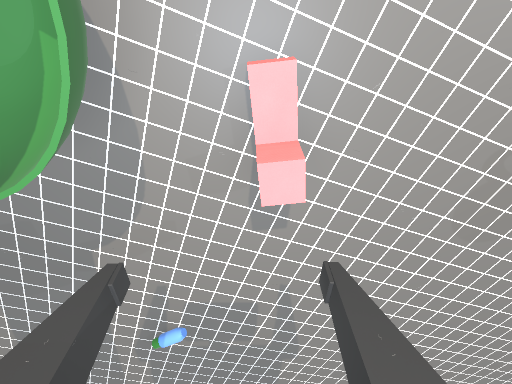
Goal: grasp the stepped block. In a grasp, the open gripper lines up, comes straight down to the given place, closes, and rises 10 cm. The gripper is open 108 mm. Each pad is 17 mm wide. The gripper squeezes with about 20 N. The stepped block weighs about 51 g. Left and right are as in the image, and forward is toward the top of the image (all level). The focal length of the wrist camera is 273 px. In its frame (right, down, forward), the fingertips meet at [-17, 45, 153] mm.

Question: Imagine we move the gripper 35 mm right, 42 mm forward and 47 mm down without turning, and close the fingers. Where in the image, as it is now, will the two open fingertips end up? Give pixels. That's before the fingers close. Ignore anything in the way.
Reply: [194, 165] and [367, 165]

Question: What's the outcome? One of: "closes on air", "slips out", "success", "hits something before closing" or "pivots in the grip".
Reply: success

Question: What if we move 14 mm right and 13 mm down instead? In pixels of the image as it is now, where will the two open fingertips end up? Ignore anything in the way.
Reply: [158, 254] and [338, 253]

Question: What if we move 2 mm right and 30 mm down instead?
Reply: [147, 236] and [314, 235]

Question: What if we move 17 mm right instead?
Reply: [157, 272] and [350, 270]

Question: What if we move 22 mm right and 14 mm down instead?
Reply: [172, 254] and [351, 252]
